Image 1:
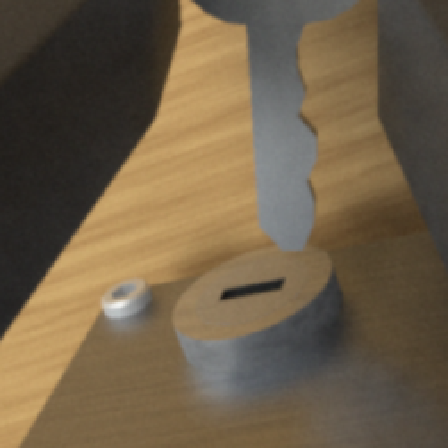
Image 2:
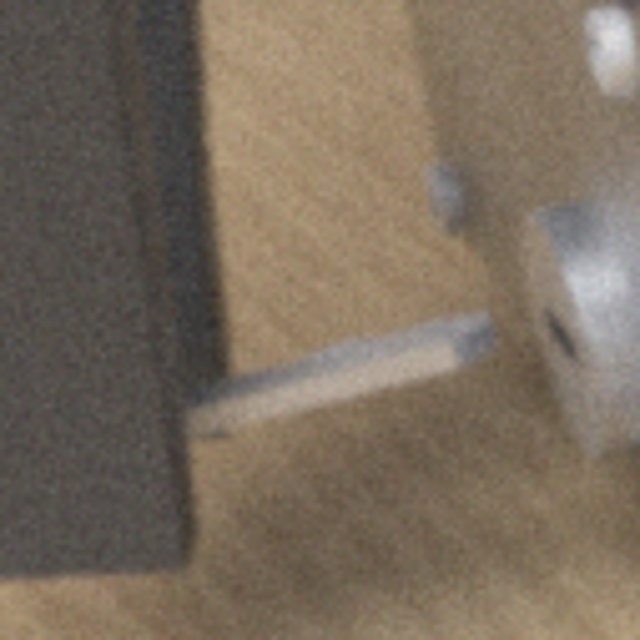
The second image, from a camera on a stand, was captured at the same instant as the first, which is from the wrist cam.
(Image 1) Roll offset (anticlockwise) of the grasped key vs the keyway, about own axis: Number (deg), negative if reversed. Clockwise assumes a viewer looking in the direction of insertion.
8

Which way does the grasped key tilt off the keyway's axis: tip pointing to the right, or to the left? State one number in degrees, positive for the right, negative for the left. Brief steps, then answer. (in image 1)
Tip at (293, 246)
20 mm back along its center line: (283, 71)
If it were straight, that would be at (237, 83)
The difference has a component of 47.6 px to the right
At about 9.45 px/mm, that's 47.6 / 9.45 = 5.0 mm
Its back end leans asin(5.0 / 20) = 14° that way, so its tip points to the left
Answer: -14

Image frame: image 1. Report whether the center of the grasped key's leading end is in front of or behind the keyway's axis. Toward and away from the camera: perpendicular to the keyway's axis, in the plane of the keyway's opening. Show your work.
Image 1: tip at (293, 246), keyway at (252, 289)
Image 2: tip at (493, 329), keyway at (561, 336)
Let g be the gap along the axis, d the offset away from image 1's camera, and s the offset to the right in image 1
s ≈ 5.8 mm
In image 1 it looks 2.6 mm out along the axis: 0.89 g + 0.45 d - 0.01 s = 2.6
In image 2 it looks -1.8 mm across the axis (down is positive): 1.0 d - 0.05 s = -1.8
Solving: g = 3.8 mm, d = -1.5 mm
Answer: in front
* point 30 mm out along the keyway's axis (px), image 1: (165, 45)
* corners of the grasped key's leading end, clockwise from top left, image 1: (285, 243), (304, 242), (302, 250), (283, 251)
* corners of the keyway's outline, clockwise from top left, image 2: (544, 303), (573, 340), (579, 370), (550, 332)
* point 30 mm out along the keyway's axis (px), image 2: (165, 443)
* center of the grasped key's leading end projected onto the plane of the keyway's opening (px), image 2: (541, 316)
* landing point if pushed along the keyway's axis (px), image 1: (304, 276)
